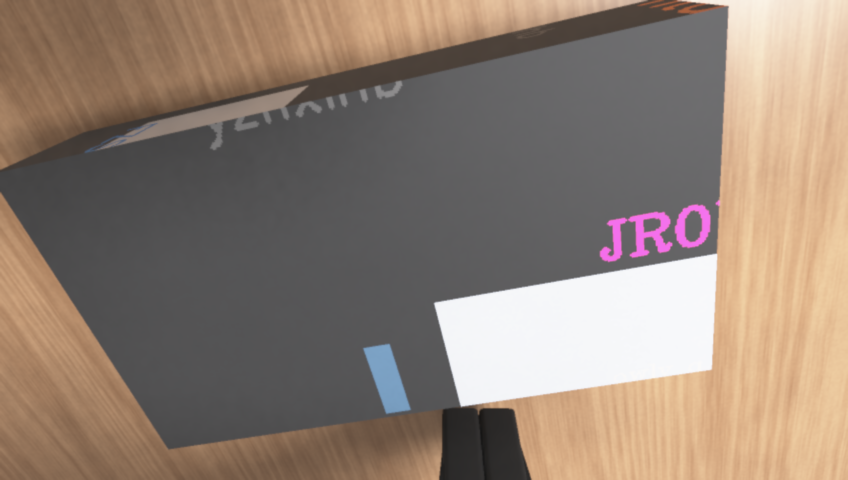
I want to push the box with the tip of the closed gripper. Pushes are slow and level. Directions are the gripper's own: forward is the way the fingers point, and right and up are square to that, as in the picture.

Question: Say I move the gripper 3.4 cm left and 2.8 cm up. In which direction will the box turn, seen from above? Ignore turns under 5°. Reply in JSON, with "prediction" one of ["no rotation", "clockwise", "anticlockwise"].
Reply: {"prediction": "clockwise"}
